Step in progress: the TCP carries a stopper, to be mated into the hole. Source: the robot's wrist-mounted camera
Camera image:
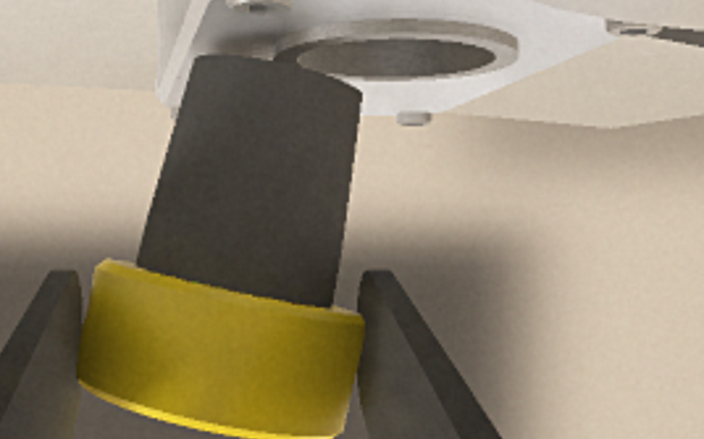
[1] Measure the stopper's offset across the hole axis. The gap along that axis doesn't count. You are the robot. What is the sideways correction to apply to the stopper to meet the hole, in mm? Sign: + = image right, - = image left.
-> +14 mm
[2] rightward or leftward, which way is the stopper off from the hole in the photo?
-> leftward
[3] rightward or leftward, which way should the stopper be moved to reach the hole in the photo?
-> rightward
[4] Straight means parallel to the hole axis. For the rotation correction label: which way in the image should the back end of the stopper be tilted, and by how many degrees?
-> Right, 12°
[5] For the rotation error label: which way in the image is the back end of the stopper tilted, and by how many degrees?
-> Left, 12°
